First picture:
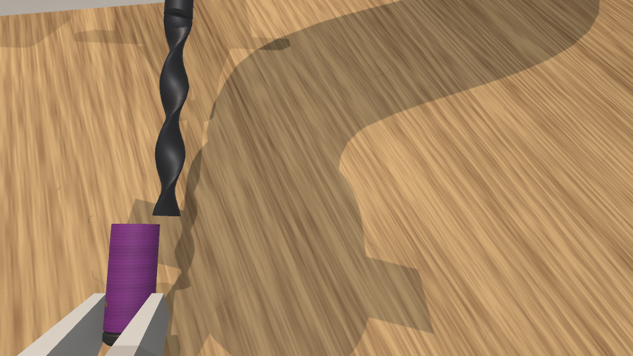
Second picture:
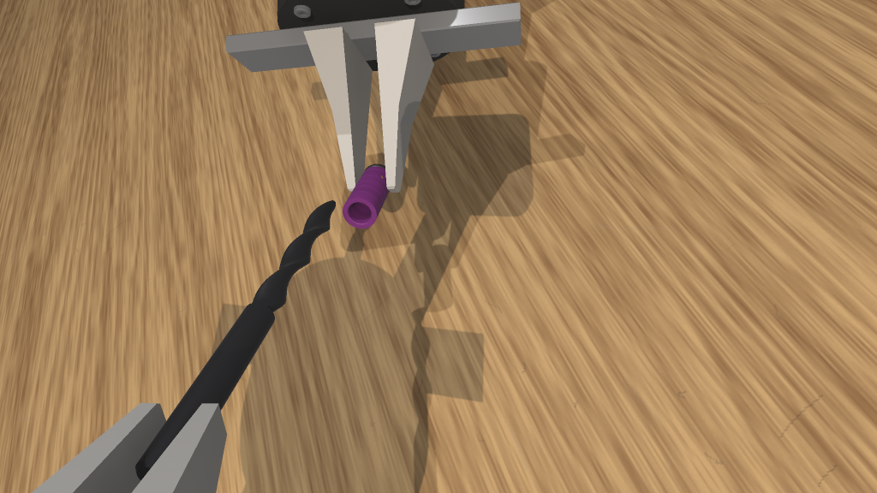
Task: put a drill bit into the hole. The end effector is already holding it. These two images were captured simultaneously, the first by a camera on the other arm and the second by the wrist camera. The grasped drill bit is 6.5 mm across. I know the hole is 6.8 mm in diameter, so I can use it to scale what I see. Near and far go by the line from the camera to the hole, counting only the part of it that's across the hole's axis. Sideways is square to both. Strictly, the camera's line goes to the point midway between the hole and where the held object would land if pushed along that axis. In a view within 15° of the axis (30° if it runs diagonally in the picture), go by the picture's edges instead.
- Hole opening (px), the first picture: (136, 224)
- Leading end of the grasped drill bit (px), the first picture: (166, 215)
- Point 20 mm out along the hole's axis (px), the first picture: (142, 139)
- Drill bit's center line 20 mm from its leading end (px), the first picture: (171, 128)
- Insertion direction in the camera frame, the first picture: [0.00, 0.99, -0.15]
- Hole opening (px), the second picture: (359, 213)
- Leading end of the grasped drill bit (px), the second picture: (328, 208)
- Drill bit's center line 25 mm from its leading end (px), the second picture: (298, 256)
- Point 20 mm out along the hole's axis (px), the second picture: (339, 250)
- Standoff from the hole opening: 2 mm
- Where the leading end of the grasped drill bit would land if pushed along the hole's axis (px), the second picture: (330, 205)
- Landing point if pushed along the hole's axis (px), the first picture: (166, 223)
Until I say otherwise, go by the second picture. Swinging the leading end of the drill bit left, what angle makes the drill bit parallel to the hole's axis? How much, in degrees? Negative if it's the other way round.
0
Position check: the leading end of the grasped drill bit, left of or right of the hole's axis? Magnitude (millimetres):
Left, 8 mm
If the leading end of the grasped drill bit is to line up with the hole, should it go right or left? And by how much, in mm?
Right, 8 mm
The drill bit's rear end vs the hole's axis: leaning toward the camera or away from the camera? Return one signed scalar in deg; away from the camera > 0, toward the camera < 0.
0
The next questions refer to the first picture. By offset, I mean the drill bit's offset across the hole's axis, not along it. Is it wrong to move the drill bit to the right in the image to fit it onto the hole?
Yes
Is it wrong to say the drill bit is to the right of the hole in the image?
No
